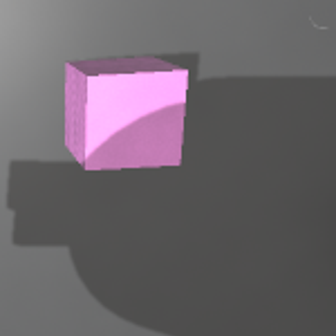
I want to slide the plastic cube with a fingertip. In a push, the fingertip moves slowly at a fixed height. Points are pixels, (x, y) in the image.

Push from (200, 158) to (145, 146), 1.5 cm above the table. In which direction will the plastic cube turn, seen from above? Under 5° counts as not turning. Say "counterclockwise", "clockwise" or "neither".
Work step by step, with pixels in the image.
In the image, it goes mostly left.
The center of mass is at (120, 110).
The push's line passes below the center of mass.
Pushing left, below the center of mass, turns it clockwise.
Answer: clockwise
